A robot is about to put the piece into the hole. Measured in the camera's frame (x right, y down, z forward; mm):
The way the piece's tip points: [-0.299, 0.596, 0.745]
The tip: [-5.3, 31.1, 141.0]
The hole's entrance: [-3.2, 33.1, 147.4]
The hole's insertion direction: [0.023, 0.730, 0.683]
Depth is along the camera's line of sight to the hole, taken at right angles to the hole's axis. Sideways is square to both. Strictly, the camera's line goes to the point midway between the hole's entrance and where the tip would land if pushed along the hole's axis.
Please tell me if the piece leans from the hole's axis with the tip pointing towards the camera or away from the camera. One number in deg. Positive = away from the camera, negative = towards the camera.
10

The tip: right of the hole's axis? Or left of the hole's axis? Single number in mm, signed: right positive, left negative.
-2

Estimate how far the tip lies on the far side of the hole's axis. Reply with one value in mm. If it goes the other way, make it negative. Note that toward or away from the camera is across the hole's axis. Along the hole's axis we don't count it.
-3

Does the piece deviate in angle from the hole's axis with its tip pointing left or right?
Left
